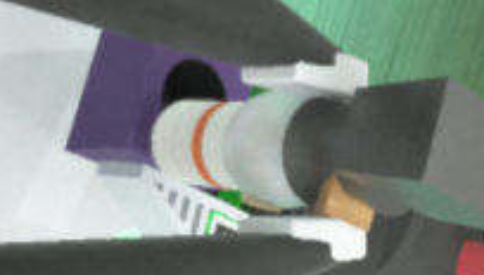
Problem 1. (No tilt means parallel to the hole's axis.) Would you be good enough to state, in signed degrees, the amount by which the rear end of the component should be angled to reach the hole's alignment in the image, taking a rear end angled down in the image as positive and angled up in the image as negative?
-4°
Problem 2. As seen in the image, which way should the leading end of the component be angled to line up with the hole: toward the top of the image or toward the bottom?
bottom
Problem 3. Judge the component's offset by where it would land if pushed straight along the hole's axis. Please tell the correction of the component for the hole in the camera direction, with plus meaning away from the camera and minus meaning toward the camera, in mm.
+10.6 mm
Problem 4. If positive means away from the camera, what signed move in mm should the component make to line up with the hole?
+10.6 mm
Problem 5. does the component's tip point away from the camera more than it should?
yes
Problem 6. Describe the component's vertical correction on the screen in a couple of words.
Move it up
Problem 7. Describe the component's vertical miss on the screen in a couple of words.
Too far down
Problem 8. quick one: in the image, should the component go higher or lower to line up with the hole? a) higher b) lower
a
